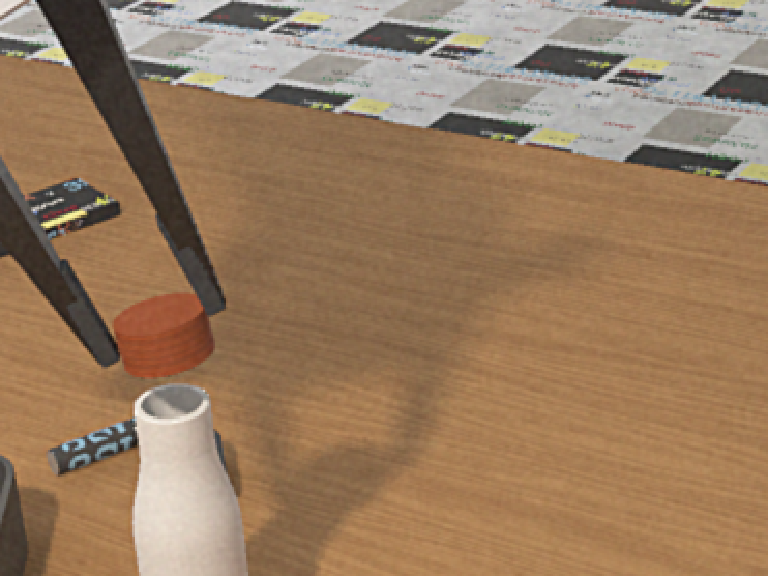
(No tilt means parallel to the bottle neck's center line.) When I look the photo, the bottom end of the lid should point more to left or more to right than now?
left
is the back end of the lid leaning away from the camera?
yes
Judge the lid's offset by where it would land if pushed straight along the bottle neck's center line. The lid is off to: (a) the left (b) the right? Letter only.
b
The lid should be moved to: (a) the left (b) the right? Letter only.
a
